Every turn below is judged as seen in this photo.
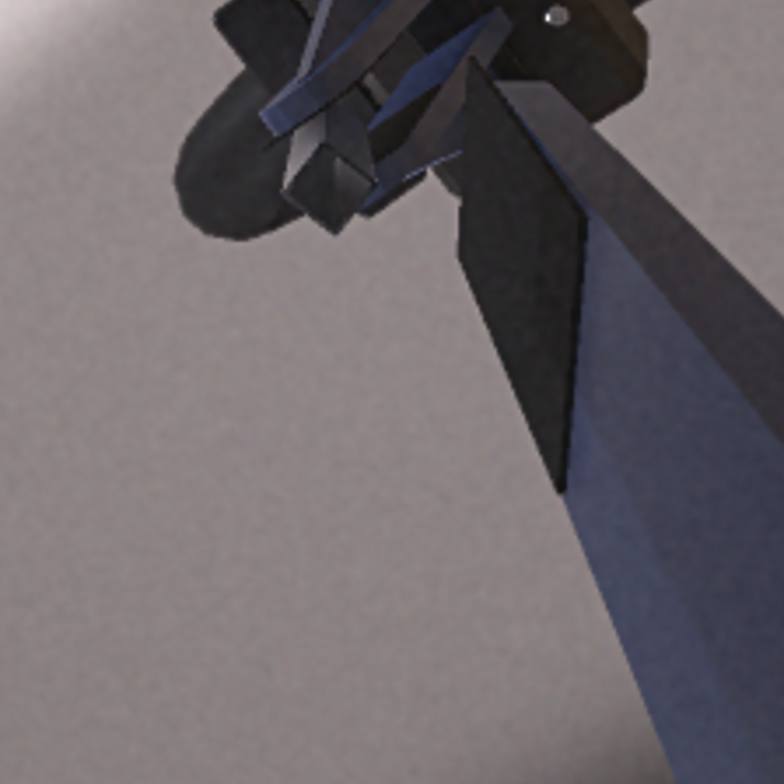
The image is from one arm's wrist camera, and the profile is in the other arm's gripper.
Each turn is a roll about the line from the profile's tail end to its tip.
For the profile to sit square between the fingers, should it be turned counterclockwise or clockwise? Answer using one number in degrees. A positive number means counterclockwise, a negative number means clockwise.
-15
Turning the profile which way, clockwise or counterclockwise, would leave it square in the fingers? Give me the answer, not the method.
Clockwise
